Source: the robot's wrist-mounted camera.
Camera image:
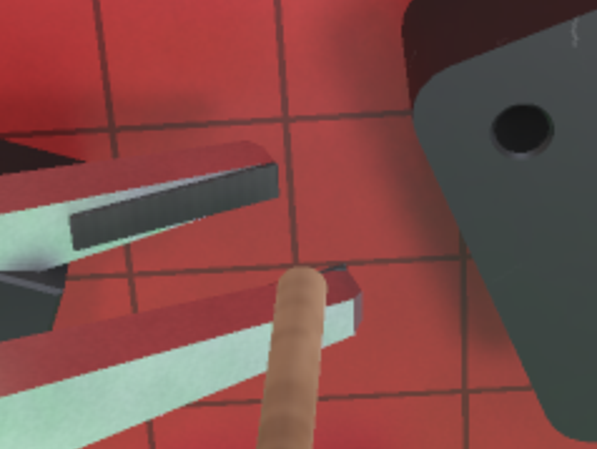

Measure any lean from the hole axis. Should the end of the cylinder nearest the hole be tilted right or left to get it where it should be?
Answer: left
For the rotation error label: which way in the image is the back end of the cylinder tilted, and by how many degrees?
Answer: Left, 4°
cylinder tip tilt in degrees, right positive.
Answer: 4
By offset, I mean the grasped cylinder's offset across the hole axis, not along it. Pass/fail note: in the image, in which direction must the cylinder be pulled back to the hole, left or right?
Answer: Right
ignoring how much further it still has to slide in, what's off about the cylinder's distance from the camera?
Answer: it's too close
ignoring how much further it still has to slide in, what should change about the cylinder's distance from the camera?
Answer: make it farther
